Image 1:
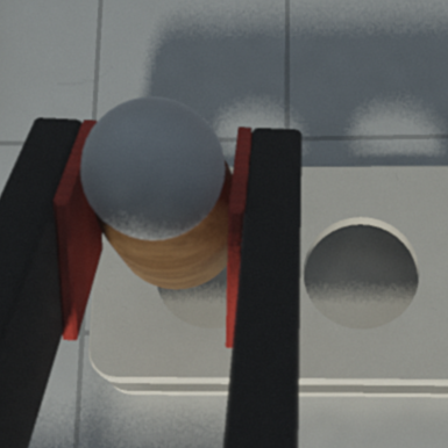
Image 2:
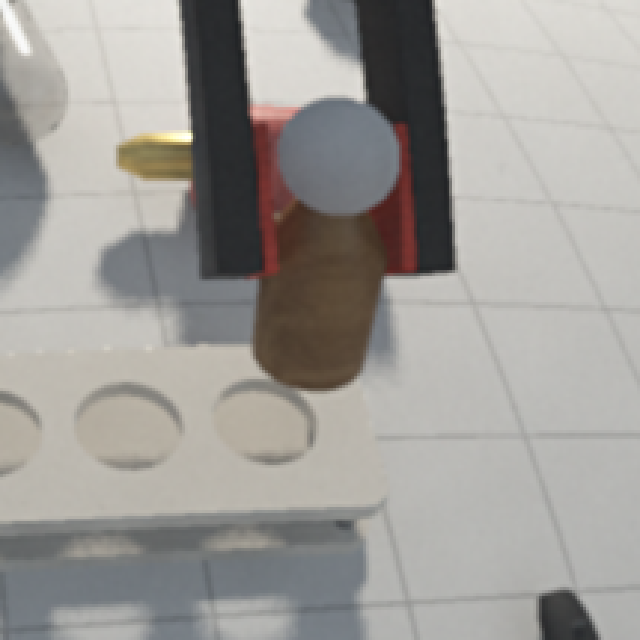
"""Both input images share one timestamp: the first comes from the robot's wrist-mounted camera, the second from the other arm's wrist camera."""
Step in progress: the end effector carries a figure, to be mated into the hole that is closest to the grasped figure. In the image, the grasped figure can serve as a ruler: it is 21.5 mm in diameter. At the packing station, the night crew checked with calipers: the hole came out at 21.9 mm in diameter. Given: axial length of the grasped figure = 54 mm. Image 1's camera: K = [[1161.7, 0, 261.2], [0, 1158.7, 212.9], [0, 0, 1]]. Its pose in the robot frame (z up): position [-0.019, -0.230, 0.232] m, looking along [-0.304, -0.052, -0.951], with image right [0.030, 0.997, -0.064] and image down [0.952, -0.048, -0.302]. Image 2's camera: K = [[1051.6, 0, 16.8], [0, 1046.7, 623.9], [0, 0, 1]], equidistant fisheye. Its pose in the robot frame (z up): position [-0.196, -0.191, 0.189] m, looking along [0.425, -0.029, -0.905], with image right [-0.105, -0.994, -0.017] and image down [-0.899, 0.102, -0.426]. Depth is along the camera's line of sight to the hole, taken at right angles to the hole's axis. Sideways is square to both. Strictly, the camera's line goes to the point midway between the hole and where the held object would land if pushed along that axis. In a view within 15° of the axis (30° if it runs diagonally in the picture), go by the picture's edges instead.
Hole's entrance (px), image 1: [212, 272]
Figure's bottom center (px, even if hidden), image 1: [177, 227]
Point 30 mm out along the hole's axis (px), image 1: [193, 226]
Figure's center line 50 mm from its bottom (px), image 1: [148, 157]
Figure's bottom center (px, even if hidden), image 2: [308, 353]
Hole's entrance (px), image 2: [265, 420]
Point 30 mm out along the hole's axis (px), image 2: [294, 323]
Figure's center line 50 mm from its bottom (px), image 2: [342, 124]
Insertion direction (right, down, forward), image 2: [0.02, 0.43, 0.90]
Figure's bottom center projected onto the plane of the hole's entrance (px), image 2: [284, 426]
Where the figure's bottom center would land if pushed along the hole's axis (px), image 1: [193, 263]
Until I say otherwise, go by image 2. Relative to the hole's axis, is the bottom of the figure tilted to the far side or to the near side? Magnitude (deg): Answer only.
Near side, 4 degrees
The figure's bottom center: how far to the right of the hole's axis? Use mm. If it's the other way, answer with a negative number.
4
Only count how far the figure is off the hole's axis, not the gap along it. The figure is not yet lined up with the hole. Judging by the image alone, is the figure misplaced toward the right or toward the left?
Toward the right
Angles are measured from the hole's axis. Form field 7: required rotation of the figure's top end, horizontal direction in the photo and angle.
Right, 6°
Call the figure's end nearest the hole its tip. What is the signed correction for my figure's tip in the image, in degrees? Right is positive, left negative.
-6°
